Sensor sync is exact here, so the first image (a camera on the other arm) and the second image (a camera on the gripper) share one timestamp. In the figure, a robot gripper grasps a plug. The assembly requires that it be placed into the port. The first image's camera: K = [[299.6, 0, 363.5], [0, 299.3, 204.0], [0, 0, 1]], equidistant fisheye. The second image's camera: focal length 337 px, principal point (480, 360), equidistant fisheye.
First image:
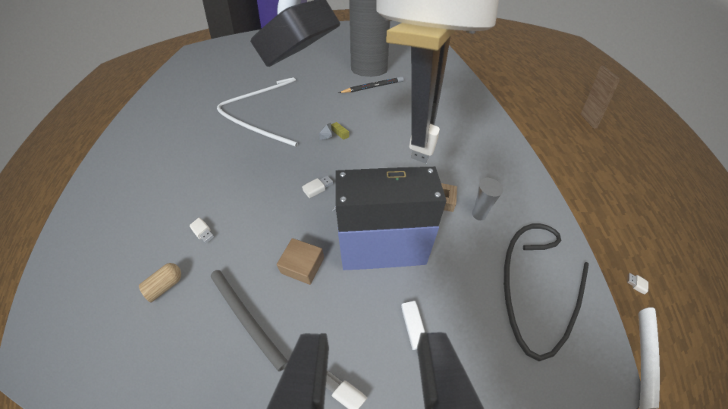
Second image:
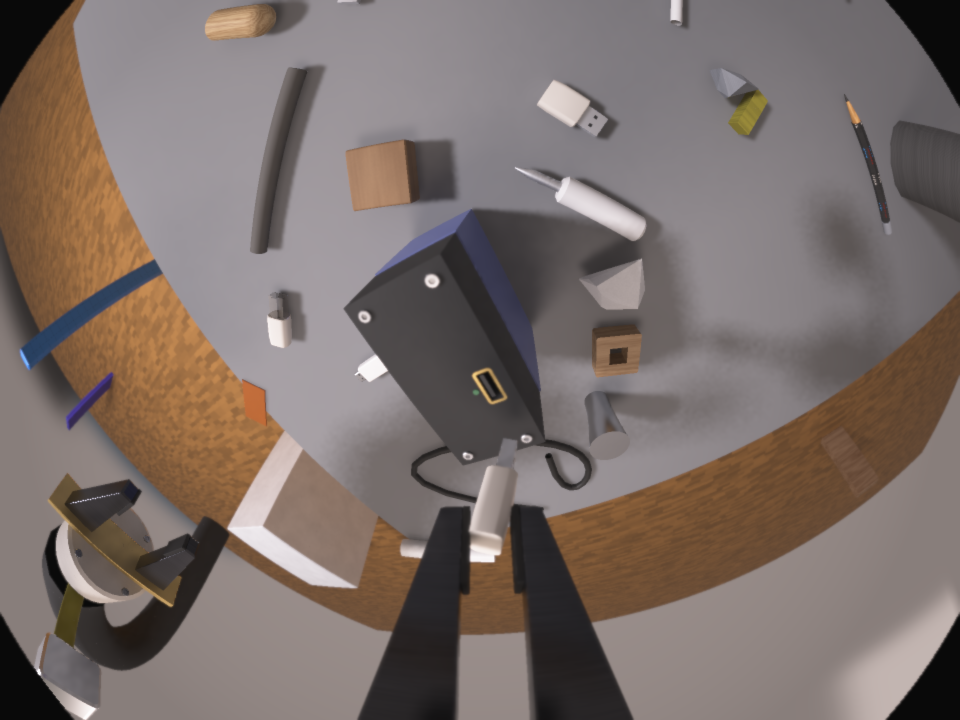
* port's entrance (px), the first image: (396, 174)
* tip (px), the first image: (419, 158)
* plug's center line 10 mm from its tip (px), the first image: (421, 150)
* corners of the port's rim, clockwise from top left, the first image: (387, 172), (403, 171), (404, 176), (388, 176)
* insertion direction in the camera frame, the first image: [0.00, 0.65, 0.76]
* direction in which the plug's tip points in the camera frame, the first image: [0.00, 0.48, 0.88]
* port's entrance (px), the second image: (490, 386)
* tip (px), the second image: (509, 450)
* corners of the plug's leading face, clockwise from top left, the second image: (503, 437), (517, 440), (515, 462), (502, 459)
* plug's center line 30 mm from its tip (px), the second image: (487, 534)
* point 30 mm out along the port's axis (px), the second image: (485, 456)
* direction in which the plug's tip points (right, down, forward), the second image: [0.25, -0.60, 0.76]
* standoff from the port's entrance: 15.0 mm
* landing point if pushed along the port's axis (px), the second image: (509, 418)
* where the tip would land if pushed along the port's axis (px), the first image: (416, 173)
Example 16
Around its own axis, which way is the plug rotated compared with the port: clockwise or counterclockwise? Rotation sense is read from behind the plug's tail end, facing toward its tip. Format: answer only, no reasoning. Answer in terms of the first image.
clockwise
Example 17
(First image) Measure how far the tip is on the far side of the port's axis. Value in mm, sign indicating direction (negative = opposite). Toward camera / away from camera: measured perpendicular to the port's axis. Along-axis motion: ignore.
3.9
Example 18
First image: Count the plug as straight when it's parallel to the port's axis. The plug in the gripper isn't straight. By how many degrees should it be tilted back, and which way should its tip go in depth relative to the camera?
11°, tip toward the camera
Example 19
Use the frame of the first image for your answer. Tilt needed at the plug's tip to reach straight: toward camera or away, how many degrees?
Toward, 11°
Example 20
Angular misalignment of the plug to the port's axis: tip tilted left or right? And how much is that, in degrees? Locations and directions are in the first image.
left, 3°
